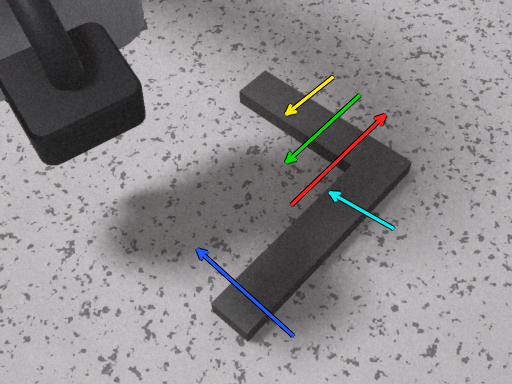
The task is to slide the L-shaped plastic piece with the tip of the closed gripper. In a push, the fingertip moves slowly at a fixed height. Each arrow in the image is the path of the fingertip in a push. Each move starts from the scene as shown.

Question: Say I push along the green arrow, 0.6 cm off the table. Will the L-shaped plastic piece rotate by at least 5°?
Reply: Yes.

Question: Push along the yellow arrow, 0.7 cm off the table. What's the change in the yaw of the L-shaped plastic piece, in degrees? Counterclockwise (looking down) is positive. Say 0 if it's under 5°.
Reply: 11
